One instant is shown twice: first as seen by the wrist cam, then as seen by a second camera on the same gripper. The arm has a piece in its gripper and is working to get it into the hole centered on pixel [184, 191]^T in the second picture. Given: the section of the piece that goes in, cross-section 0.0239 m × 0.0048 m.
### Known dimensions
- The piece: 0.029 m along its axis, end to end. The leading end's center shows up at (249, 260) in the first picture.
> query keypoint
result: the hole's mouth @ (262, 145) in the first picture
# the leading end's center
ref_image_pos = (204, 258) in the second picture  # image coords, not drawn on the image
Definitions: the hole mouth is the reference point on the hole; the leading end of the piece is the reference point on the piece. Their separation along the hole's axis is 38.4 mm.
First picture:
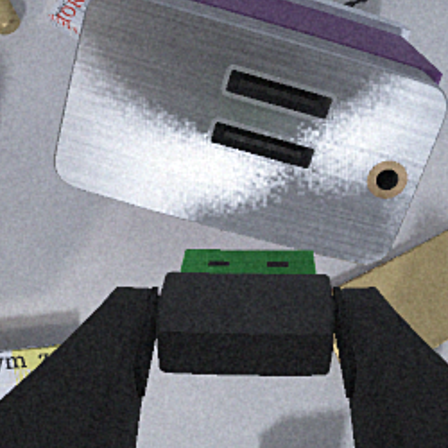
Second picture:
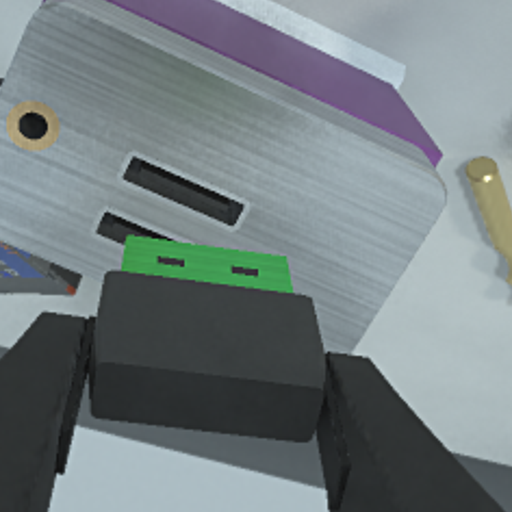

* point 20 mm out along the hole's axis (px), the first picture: (263, 180)
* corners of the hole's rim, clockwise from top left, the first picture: (216, 121), (315, 149), (308, 169), (210, 142)
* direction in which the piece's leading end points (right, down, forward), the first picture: [0.02, -0.24, 0.97]
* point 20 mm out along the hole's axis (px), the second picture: (180, 242)
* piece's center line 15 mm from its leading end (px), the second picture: (205, 323)
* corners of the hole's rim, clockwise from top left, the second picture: (132, 155), (245, 205), (233, 227), (121, 178)
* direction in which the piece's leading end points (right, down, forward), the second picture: [-0.02, -0.34, 0.94]
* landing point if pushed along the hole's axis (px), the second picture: (205, 155)
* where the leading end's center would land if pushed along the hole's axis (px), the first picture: (250, 177)

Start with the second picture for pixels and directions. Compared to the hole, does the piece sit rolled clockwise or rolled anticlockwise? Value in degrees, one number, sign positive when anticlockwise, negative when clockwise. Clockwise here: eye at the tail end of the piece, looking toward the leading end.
16.6

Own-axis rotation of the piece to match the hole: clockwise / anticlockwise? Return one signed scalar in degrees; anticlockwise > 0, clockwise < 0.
-16.6

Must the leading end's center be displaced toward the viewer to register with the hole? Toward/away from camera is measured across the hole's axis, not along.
no

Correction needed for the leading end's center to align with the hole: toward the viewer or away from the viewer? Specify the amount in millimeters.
7.9 mm away

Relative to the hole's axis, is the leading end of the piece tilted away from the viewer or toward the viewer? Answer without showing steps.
toward
